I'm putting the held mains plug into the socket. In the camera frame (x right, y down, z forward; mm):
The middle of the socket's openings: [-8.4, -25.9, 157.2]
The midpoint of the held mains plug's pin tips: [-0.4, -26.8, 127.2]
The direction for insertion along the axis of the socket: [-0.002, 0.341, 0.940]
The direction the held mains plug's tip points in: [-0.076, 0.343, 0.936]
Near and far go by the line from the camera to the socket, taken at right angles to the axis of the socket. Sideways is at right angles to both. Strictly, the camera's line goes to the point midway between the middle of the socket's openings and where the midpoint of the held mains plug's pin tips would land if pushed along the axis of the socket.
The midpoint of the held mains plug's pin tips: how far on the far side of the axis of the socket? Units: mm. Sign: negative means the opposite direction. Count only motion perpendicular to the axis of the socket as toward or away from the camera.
-10
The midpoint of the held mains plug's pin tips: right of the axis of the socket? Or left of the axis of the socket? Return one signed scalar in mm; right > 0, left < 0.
7
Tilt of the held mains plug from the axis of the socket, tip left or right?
Left
